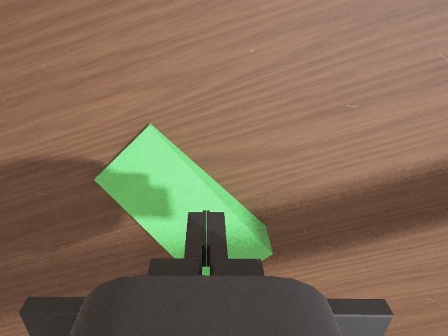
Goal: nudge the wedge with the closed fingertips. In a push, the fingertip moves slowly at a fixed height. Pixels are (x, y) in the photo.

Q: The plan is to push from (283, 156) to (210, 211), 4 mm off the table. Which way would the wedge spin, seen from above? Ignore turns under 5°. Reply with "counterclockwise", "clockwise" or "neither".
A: neither
